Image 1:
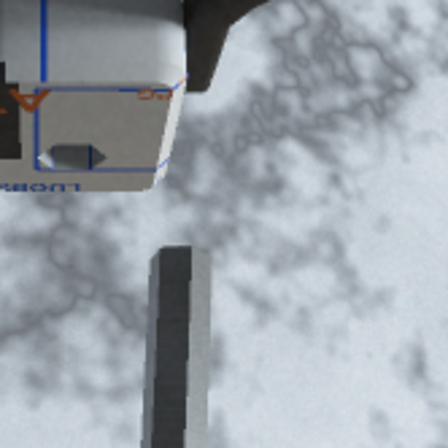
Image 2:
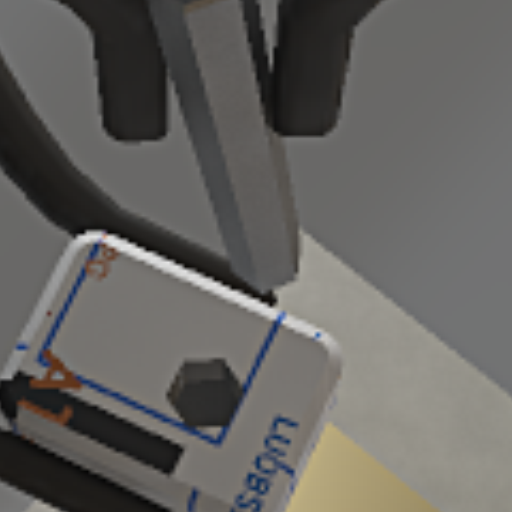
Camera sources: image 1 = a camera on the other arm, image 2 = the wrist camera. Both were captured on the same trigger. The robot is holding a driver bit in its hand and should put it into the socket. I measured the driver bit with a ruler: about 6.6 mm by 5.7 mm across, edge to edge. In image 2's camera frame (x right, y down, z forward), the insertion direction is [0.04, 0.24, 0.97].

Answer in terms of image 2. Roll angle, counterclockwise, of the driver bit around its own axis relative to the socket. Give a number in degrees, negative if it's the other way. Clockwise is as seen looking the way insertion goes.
16
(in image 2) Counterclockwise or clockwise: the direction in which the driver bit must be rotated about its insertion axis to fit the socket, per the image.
clockwise
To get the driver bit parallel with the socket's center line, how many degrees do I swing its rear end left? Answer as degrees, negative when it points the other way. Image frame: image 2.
-4
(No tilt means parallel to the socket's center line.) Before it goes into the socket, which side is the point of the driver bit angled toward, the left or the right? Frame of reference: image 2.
It's angled toward the right.
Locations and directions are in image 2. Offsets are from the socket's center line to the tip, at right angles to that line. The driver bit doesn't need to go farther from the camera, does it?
No, it doesn't.
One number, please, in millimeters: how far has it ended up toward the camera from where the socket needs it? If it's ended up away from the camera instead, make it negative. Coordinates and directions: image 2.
-10 mm
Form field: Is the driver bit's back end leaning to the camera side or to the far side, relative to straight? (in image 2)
The back end leans 3° to the camera side.
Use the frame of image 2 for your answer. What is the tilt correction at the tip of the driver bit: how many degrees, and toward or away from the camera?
3° toward the camera
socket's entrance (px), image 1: (72, 157)
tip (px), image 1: (180, 255)
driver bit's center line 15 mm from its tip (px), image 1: (175, 392)
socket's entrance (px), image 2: (205, 393)
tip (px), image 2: (267, 259)
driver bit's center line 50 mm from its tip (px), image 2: (218, 62)
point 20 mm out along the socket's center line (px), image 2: (201, 337)
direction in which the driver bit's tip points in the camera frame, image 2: [0.12, 0.20, 0.97]
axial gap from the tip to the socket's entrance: 11 mm
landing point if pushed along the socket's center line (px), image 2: (266, 293)
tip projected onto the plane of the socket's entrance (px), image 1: (177, 162)
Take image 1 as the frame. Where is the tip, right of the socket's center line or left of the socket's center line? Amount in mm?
right, 11 mm
